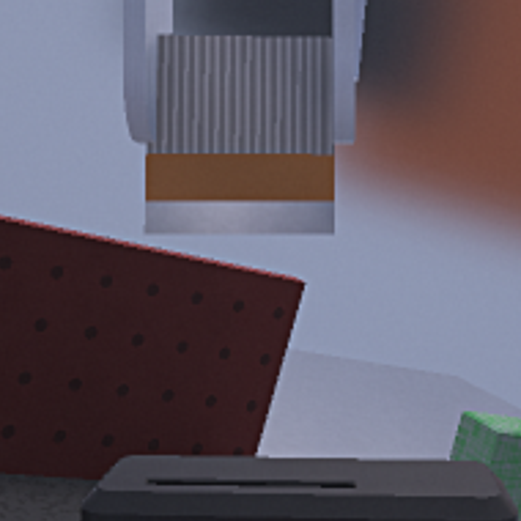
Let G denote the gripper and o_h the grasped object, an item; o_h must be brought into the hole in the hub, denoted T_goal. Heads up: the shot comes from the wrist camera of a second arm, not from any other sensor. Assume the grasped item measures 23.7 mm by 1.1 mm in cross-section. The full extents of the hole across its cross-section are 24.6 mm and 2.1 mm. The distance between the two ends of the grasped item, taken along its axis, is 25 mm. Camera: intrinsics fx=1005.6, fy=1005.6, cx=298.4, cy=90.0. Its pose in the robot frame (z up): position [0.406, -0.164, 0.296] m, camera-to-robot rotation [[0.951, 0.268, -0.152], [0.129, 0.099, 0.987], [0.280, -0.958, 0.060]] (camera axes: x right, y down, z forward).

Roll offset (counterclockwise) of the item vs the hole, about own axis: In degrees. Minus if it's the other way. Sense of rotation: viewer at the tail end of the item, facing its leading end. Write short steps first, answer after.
Across its leading end, its midline runs from (144, 233) to (333, 233)
Matched to the hole, that would run from (146, 233) to (334, 234)
So it's rolled about 7° counterclockwise
So: 7
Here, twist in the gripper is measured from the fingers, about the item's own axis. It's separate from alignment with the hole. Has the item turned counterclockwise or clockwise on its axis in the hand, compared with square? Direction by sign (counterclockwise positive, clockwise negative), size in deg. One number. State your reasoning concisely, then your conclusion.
Across its leading end, its midline runs from (144, 233) to (333, 233)
Square in the fingers, that would run from (146, 233) to (334, 234)
So it's rolled about 7° counterclockwise
So: 7
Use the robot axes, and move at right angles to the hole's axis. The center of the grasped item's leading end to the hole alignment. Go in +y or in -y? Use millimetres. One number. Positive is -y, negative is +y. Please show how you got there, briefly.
Move right ≈ 1.4 mm, along [0.94, 0.18, 0.27]
Move away from the camera ≈ -3.8 mm, along [-0.17, 0.98, -0.05]
y: 1.4 × 0.18 + -3.8 × 0.98 = -3.5 mm
So: 3.5
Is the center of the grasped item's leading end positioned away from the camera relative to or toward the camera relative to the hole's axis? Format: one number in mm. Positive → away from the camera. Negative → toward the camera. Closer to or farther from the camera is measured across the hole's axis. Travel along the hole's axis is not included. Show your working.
Leading end at (240, 233), hole at (249, 482)
Gap along the axis ≈ 29.3 mm
Pushed straight in, it lands at (237, 474)
Its miss has a component of 8.8 px away from the camera
Scale that way ≈ 2.35 px/mm
Offset = 8.8 / 2.35 = 3.7 mm
So: 3.7
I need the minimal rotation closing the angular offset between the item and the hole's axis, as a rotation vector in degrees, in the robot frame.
[0, 0, 0]
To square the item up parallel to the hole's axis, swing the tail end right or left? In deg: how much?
0°
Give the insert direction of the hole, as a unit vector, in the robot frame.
[0.28, 0.00, -0.96]
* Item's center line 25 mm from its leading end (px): (242, 36)
